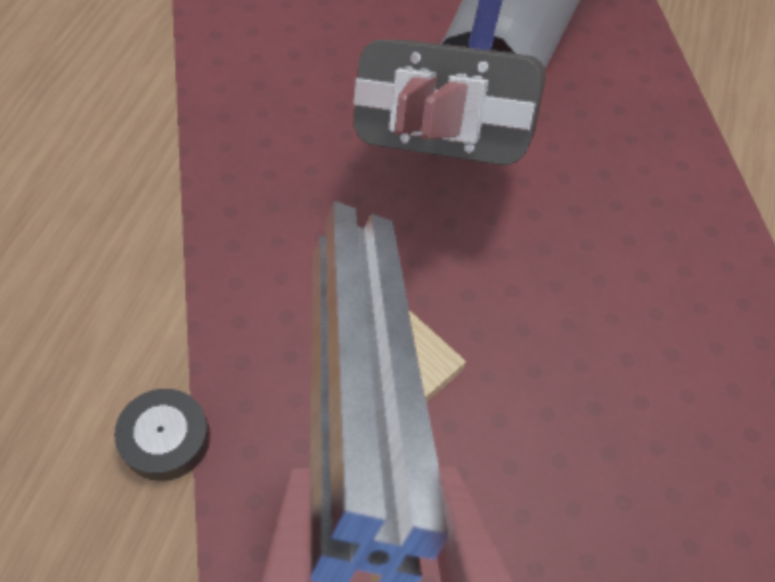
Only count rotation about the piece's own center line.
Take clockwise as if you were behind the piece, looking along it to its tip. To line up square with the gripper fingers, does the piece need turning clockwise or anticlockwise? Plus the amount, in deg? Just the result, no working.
19 degrees anticlockwise
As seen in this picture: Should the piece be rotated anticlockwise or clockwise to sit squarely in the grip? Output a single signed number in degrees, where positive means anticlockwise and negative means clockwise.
19
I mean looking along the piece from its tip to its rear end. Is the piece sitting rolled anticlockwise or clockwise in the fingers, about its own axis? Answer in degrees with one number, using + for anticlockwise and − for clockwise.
19
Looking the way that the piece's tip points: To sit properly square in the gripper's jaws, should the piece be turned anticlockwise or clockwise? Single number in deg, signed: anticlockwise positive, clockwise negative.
19
